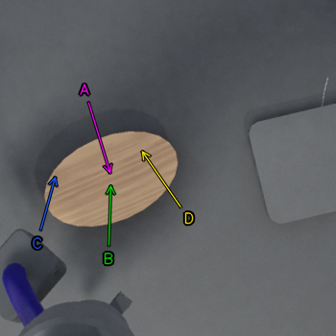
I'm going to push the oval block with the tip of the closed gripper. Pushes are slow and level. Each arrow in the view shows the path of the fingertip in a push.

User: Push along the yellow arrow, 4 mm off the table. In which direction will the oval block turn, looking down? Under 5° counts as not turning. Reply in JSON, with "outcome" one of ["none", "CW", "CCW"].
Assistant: {"outcome": "CCW"}
